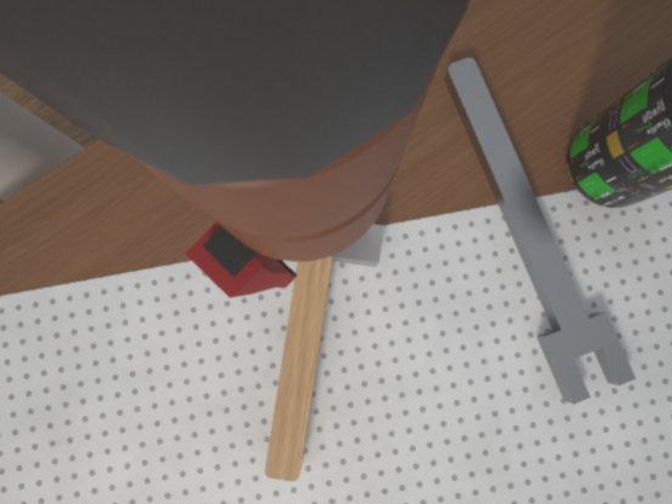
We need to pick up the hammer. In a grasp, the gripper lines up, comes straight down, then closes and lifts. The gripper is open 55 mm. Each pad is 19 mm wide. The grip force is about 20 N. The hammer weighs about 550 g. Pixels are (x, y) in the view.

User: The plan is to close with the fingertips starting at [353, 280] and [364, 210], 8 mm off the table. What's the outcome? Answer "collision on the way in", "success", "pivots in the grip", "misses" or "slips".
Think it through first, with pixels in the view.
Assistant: Way in: clear.
The fingers overlap it by 20 mm from their tips.
Width at the pads: 27 mm
Once gripped, the pads press on it head-on.
Weight: about 550 g
Center of mass: [321, 250], 29 mm horizontally from the middle of where it's gripped
The pads can hold that.
Answer: success
